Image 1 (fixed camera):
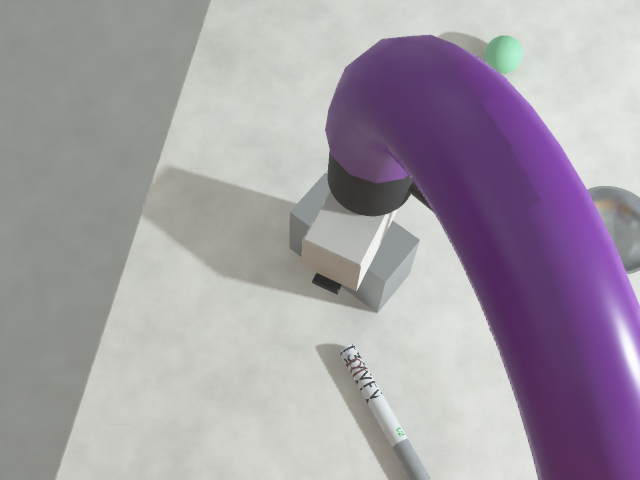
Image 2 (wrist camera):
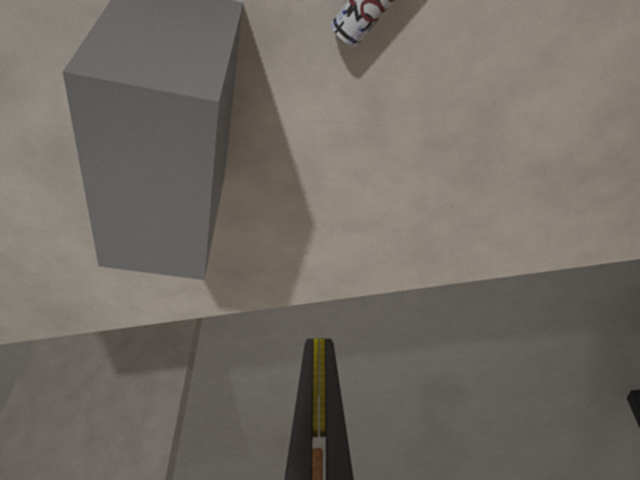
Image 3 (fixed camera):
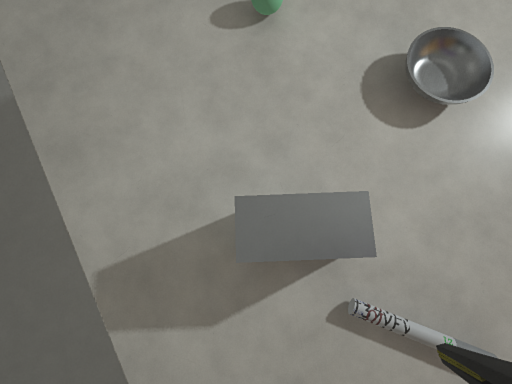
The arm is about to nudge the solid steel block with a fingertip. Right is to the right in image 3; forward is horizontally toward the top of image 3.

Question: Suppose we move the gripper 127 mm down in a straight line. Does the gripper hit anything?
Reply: No
